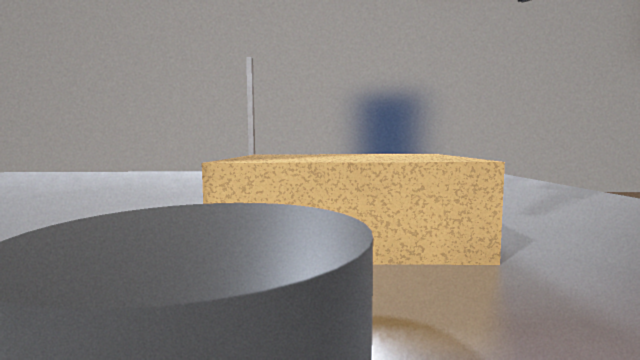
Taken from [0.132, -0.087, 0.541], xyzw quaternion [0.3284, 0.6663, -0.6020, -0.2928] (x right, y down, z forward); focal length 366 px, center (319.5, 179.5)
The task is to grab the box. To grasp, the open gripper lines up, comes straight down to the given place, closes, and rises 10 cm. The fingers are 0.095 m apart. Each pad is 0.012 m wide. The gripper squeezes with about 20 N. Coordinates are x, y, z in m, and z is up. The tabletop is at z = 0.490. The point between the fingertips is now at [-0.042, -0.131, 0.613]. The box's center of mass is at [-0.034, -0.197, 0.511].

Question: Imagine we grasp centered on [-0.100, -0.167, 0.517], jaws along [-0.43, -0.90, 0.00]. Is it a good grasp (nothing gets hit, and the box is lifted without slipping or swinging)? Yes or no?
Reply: No
